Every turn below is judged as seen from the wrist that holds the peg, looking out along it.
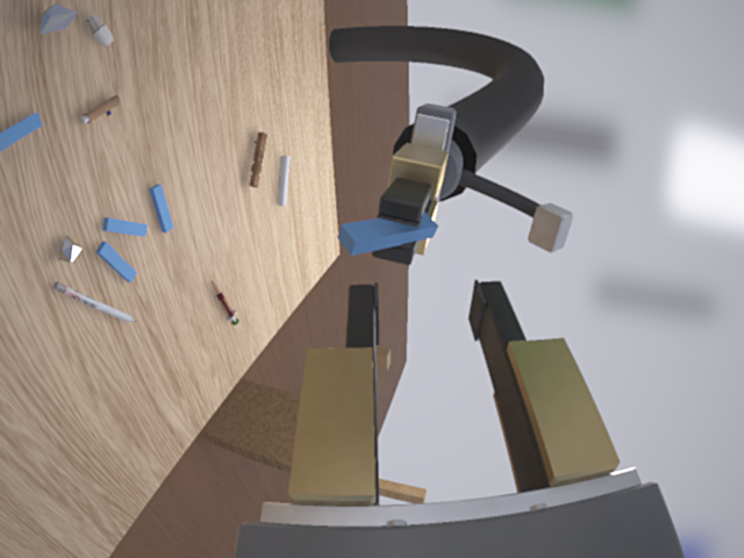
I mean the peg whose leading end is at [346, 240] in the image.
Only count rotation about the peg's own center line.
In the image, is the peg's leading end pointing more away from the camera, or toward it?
toward
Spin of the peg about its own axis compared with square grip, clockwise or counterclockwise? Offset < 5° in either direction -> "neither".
counterclockwise
